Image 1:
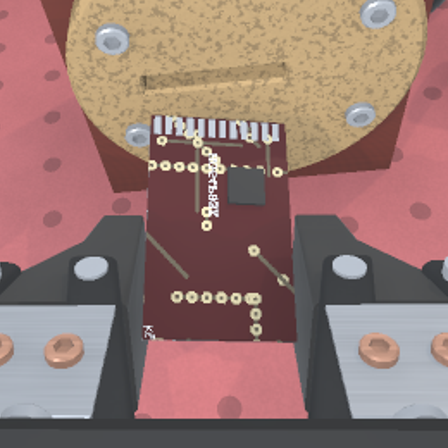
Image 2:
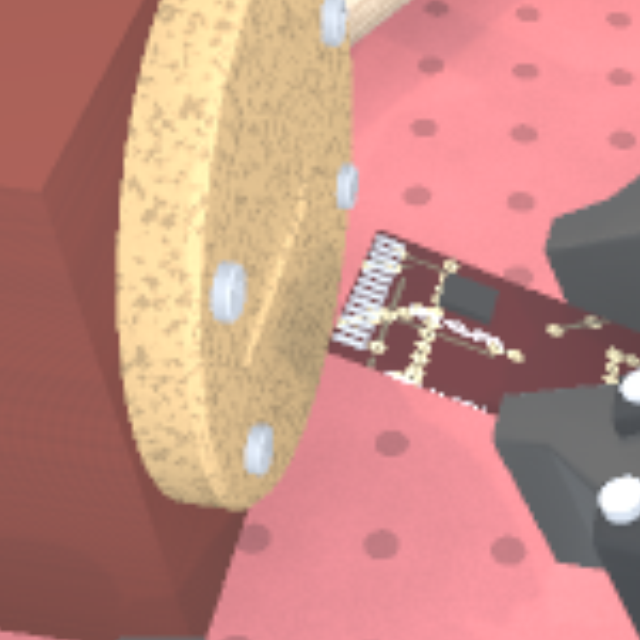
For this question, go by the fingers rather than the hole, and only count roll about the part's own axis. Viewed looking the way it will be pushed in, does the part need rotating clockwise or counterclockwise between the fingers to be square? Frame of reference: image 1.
counterclockwise
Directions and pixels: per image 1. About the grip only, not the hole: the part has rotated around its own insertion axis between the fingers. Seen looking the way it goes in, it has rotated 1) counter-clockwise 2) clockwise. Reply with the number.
2
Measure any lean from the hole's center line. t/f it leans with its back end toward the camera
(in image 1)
false
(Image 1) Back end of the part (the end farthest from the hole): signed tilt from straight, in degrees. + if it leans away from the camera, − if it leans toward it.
15.0°
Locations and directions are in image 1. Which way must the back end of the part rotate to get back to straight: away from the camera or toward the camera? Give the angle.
Toward the camera, 15.0°
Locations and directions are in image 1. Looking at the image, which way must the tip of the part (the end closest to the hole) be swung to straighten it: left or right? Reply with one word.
left
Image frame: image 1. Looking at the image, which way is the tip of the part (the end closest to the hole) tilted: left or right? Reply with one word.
right
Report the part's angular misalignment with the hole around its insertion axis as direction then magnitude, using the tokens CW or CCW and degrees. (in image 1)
CW 13.5
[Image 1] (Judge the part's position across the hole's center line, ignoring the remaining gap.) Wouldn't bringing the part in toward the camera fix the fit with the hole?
Yes
